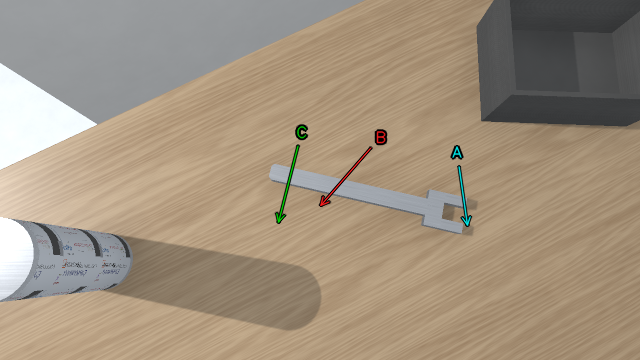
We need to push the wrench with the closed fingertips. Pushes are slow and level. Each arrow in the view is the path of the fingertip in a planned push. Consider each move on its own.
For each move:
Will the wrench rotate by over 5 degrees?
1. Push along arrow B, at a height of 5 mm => Yes.
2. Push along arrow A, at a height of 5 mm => Yes.
